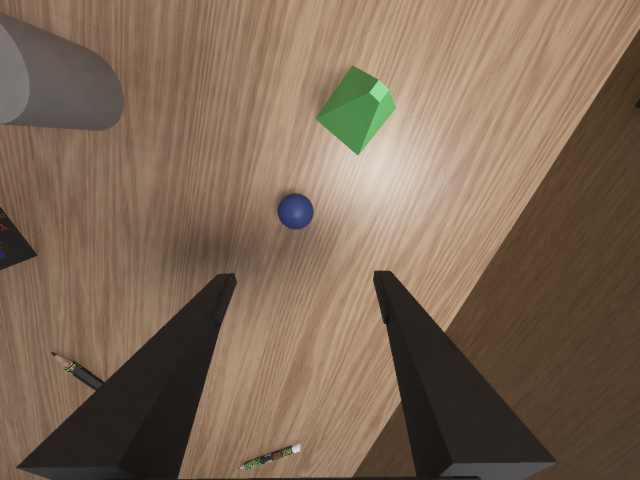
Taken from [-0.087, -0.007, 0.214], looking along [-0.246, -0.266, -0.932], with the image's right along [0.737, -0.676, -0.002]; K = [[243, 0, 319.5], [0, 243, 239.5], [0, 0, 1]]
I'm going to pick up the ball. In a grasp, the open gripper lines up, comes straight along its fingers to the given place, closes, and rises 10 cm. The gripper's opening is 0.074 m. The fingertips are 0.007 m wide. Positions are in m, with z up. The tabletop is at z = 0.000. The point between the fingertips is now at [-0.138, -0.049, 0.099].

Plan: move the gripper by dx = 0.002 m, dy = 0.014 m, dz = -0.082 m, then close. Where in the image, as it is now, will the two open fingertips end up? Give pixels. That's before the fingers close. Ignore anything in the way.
[256, 215] and [345, 213]

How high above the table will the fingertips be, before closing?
0.016 m

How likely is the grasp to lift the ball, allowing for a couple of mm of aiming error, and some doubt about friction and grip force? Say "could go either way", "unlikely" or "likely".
likely

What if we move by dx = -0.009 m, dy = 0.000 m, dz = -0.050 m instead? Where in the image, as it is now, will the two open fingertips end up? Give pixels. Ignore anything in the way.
[250, 250] and [350, 248]

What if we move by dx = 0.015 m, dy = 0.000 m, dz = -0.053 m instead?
[272, 228] and [374, 226]
